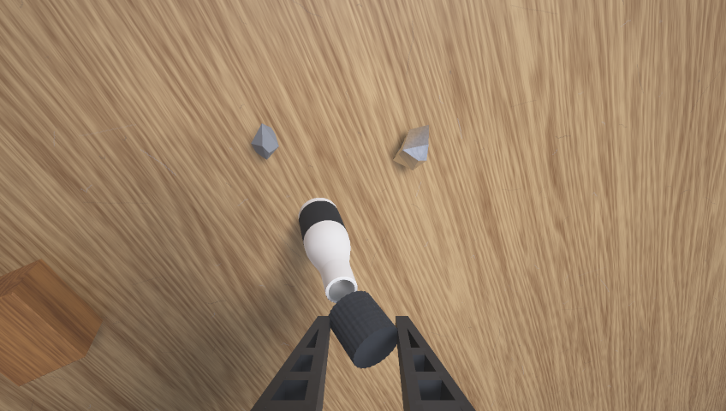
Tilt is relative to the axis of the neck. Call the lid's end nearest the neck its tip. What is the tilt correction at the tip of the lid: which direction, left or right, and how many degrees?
Right, 15°
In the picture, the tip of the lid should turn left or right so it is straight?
right
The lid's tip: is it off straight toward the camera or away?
Toward, by 11°.
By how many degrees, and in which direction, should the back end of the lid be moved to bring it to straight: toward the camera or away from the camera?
11°, toward the camera
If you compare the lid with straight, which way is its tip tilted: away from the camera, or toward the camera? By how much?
Toward the camera, 11 degrees
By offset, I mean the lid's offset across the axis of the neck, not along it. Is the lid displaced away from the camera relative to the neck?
Yes
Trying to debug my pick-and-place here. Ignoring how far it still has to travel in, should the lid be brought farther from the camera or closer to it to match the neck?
Closer
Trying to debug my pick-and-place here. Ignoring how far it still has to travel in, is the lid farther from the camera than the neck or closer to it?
Farther
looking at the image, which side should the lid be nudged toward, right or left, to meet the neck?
left
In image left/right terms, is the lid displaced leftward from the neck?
No
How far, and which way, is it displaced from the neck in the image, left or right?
0.8 mm right
